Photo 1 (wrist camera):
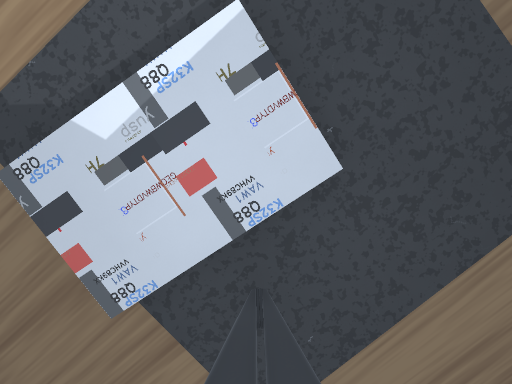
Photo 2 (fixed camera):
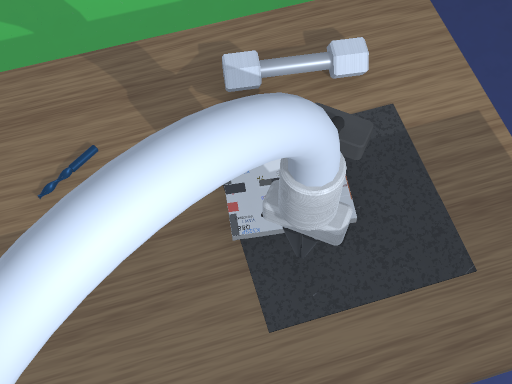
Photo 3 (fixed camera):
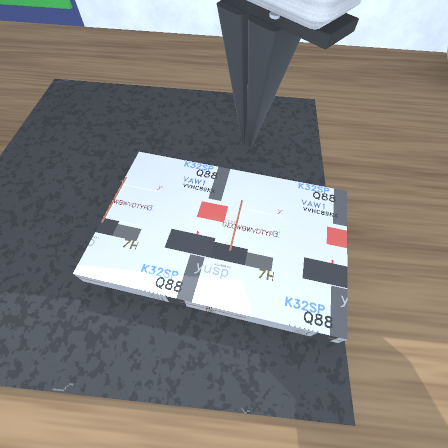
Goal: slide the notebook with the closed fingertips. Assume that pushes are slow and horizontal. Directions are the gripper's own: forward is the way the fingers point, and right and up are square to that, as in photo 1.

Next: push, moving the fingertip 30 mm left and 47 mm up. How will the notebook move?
It slides along with almost no turn.

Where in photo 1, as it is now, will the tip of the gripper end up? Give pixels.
[203, 214]

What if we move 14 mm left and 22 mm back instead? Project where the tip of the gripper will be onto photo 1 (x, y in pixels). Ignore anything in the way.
[231, 314]

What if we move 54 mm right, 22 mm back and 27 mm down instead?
[364, 358]

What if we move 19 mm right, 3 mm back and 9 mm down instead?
[291, 306]
